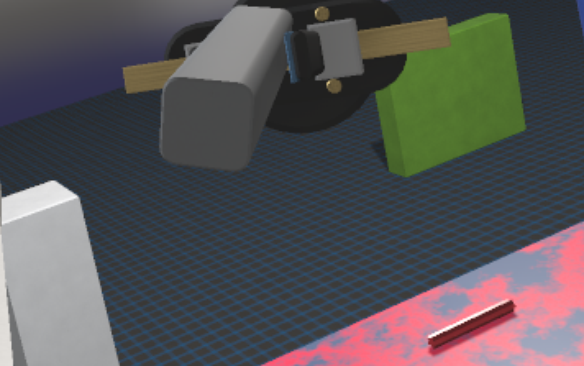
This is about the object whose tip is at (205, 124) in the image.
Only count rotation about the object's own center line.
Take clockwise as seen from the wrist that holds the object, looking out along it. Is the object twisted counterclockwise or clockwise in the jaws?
counterclockwise
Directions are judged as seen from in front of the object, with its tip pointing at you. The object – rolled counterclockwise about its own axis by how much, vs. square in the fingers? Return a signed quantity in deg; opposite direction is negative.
-14
